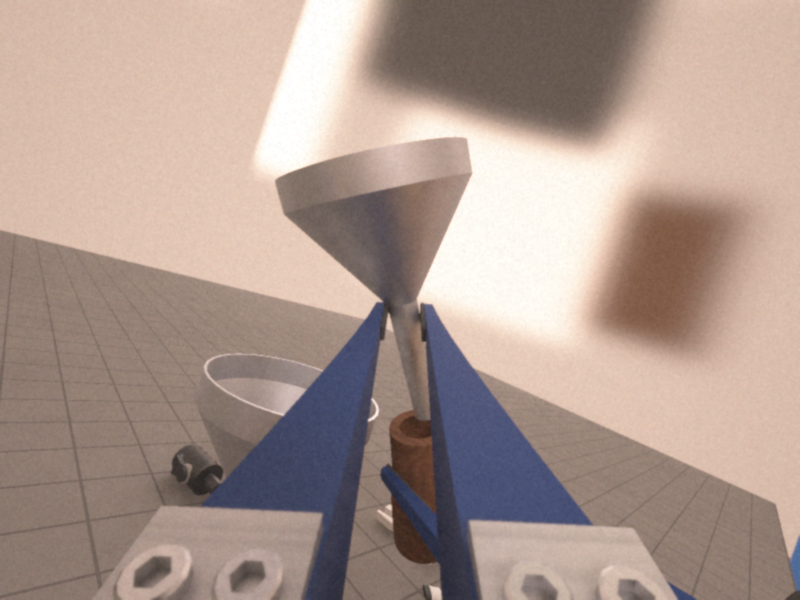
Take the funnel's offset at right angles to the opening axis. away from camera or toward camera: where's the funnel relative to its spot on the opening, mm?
toward camera, 3 mm
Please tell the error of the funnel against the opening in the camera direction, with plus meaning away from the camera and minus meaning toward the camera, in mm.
-3 mm
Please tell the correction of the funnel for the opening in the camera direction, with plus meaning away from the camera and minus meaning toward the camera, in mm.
+3 mm
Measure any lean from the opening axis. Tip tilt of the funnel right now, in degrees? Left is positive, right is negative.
-9°
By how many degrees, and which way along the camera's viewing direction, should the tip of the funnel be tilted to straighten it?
3° away from the camera
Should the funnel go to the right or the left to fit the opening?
It should go to the left.
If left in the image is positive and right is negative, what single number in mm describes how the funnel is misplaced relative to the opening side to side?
-3 mm
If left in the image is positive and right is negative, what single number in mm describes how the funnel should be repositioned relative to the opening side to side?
+3 mm
